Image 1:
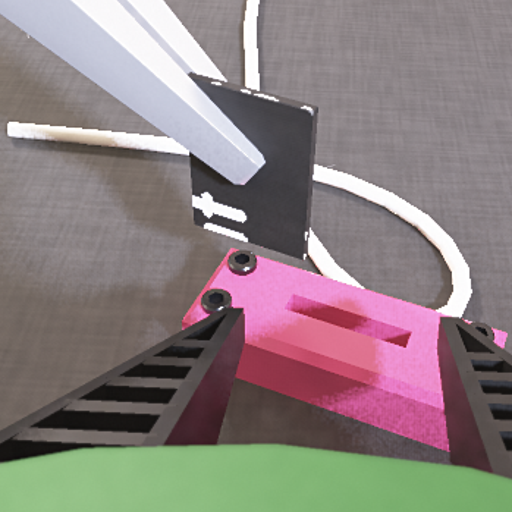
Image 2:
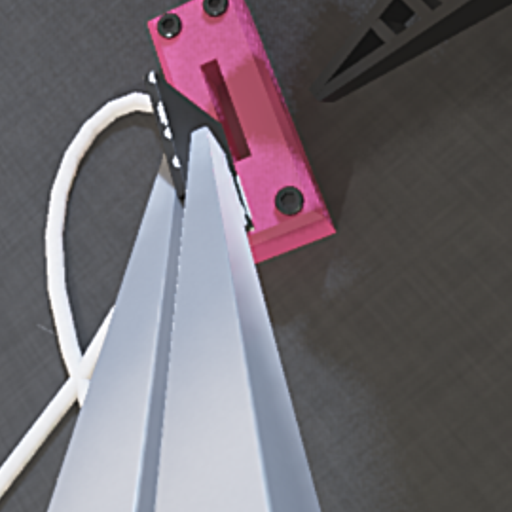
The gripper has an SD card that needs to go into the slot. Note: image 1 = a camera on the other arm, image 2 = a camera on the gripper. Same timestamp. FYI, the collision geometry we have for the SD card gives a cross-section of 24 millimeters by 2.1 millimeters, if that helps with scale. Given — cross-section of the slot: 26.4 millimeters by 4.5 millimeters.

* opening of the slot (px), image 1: (347, 320)
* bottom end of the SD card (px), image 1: (250, 239)
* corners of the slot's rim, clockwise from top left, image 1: (292, 293), (412, 331), (405, 348), (284, 308)
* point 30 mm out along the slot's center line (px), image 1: (358, 211)
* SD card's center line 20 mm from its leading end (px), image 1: (250, 152)
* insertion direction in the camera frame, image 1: [-0.05, 0.67, 0.74]
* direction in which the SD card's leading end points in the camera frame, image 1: [-0.08, 0.74, 0.67]
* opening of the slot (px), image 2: (224, 109)
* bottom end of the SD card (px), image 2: (233, 177)
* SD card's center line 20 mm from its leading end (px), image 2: (193, 151)
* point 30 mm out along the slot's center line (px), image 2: (181, 54)
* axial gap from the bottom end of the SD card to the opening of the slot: 14 mm
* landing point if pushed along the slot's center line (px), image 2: (251, 195)
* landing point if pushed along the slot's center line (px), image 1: (253, 286)

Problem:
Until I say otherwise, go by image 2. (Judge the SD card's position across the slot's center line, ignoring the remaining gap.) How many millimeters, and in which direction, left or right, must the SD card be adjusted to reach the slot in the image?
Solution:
5 mm, left

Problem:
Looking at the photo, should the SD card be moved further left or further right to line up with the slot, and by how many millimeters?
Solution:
Further left, 5 mm

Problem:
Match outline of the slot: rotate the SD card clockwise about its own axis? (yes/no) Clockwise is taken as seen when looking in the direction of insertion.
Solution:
no

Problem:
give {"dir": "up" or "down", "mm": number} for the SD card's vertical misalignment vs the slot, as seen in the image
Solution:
{"dir": "down", "mm": 21}

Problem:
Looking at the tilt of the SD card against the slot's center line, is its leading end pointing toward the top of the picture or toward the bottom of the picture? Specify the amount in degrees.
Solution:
2° up

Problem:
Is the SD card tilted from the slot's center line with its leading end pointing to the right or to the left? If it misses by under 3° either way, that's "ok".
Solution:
right

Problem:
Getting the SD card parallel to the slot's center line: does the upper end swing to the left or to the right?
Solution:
right
